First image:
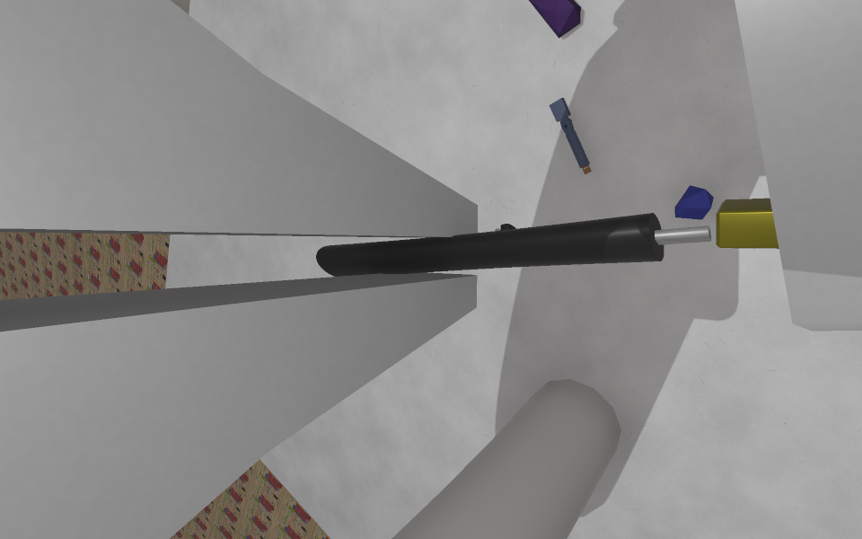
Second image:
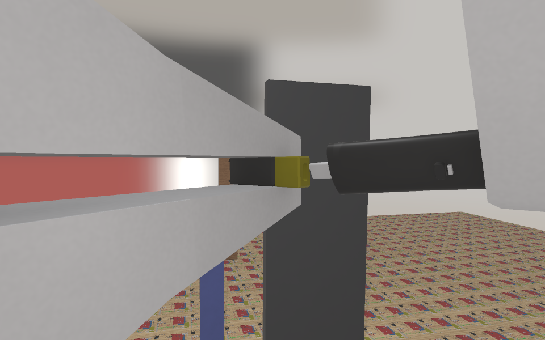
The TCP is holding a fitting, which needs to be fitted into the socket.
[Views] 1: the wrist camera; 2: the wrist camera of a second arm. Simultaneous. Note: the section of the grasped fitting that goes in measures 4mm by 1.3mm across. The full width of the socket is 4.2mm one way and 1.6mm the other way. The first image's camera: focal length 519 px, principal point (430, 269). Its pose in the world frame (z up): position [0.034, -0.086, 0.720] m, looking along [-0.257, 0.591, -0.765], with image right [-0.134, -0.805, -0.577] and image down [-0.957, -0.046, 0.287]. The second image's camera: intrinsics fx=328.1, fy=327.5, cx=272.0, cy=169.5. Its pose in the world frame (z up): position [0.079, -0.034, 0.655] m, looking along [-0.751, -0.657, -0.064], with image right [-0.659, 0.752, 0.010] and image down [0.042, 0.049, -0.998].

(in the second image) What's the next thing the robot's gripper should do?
Tilt the fitting's back end 4° toward the bottom of the picture and 4° nearer to the camera, pivoting on its tip. Turn it 27° clockwise, as seen from its back end. Shift the fitting 1.3 mm nearer to the camera. Then slide it straight in.

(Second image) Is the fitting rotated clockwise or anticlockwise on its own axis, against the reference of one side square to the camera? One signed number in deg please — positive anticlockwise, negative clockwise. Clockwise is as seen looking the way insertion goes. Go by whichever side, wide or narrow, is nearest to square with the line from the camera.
+27
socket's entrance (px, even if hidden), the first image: (719, 223)
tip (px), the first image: (709, 233)
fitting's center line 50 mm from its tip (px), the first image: (382, 258)
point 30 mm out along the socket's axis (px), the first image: (496, 226)
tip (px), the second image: (312, 171)
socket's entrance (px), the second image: (305, 171)
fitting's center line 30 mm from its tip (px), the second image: (464, 161)
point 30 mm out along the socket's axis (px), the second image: (454, 174)
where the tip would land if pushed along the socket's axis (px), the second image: (308, 171)
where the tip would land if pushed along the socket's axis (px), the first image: (718, 233)
